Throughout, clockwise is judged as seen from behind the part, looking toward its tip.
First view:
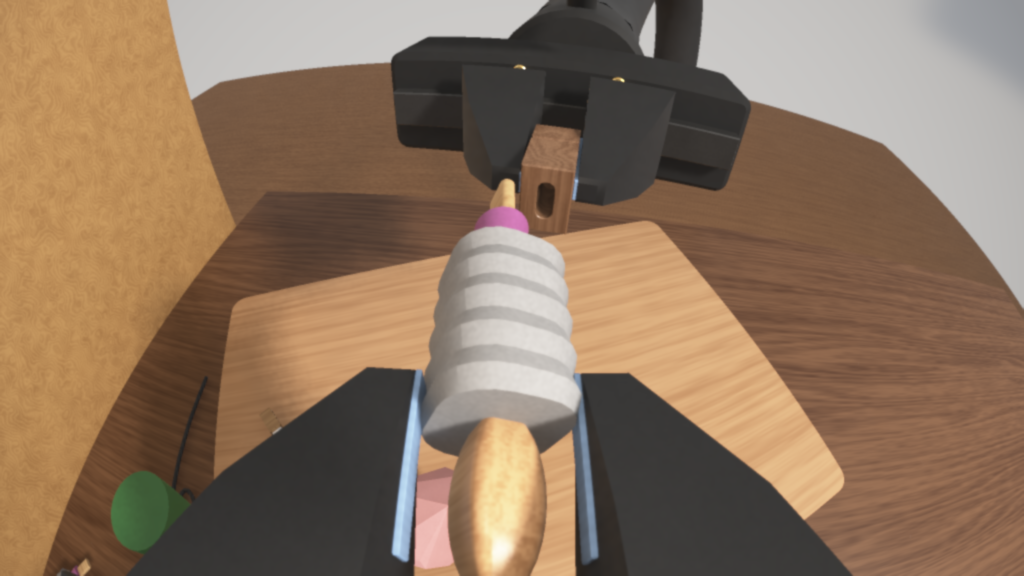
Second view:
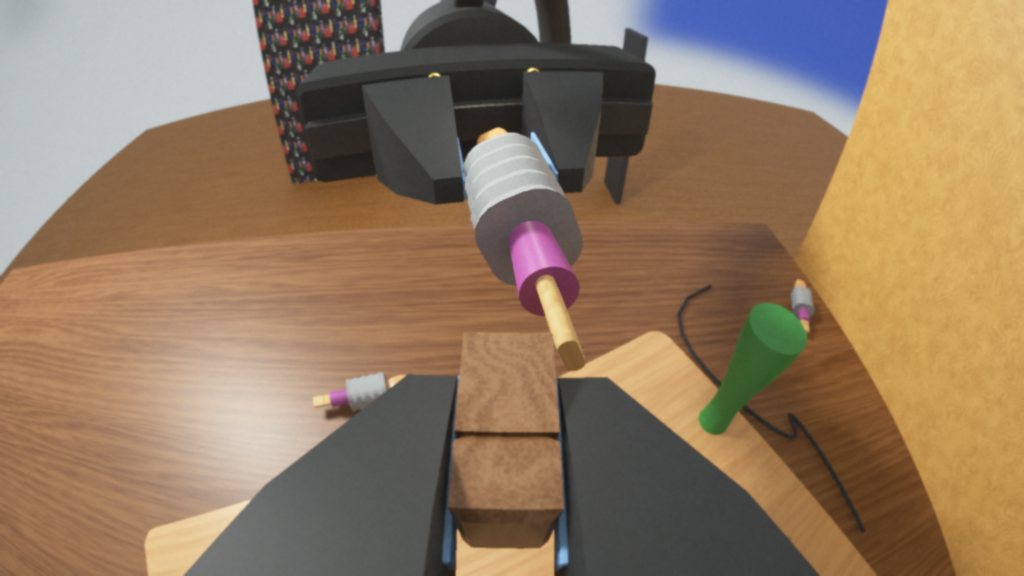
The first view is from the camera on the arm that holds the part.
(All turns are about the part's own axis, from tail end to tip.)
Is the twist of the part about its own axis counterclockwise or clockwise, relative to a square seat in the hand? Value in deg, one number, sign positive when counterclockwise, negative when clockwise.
-22
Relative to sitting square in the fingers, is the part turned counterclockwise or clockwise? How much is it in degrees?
22 deg clockwise
